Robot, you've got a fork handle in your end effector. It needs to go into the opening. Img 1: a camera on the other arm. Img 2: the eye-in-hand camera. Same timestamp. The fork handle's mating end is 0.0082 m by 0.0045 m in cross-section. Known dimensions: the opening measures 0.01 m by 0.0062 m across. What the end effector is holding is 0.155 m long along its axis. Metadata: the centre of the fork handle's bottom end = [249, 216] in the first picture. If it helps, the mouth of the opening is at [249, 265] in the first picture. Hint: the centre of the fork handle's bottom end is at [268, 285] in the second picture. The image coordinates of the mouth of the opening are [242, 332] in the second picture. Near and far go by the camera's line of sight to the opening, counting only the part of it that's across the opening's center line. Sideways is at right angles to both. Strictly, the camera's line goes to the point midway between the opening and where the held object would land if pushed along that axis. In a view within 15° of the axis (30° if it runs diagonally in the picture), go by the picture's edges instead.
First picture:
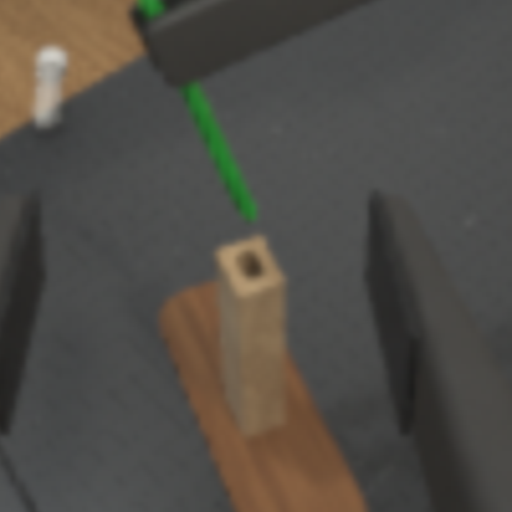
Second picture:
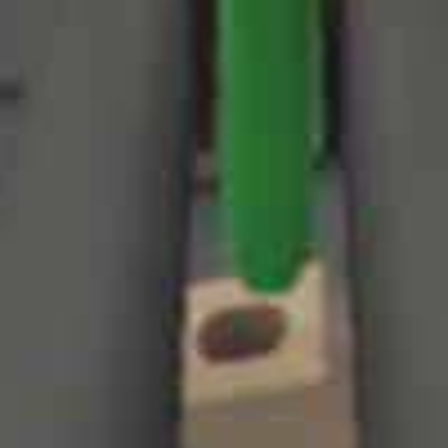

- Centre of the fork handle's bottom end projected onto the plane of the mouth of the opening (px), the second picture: [304, 346]
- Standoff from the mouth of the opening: 11.5 mm
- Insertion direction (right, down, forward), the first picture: [0.05, 0.70, 0.71]
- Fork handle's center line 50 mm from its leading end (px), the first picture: [176, 60]
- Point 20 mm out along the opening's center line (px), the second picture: [176, 224]
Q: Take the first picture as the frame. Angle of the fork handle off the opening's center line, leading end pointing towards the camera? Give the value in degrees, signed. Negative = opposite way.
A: 12
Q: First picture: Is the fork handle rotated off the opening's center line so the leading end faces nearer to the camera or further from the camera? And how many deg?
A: Nearer, 12°
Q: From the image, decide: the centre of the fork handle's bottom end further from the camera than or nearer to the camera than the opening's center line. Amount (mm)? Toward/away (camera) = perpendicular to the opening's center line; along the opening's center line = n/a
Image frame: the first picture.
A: Further, 7.0 mm
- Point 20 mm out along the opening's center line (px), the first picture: [248, 215]
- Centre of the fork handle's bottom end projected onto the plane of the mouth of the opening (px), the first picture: [250, 244]
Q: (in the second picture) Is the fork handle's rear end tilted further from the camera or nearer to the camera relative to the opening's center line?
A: Further
